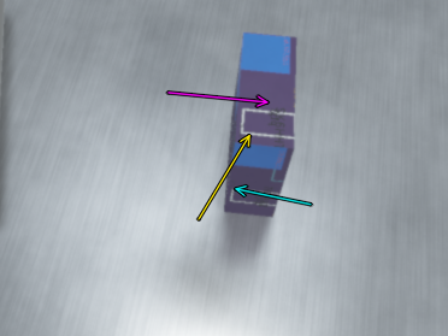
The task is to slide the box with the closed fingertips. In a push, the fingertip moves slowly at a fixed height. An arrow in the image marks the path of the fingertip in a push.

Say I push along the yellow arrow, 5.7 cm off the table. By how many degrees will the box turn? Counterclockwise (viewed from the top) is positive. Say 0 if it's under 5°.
0
